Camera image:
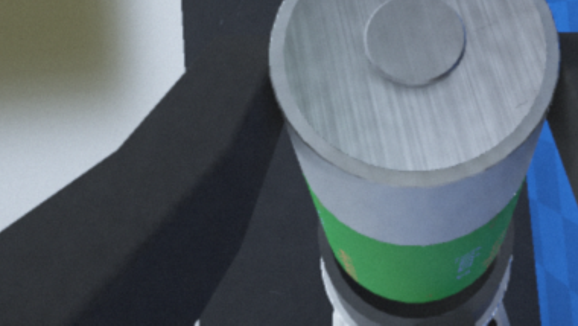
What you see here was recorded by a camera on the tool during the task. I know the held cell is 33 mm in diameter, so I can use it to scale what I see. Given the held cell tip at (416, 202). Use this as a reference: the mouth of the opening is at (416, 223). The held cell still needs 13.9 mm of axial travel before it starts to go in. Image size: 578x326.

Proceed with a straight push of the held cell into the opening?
Yes. It's lined up and straight, so push it straight in.
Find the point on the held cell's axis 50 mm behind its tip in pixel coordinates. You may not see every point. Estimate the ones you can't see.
(415, 82)
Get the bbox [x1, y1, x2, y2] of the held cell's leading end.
[323, 115, 508, 301]
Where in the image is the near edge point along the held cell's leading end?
(417, 302)
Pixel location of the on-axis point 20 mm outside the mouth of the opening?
(416, 191)
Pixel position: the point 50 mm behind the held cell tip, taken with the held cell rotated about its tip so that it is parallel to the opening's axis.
(415, 82)
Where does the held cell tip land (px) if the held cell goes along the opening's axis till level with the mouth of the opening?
(416, 223)
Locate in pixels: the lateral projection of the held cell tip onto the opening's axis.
(416, 201)
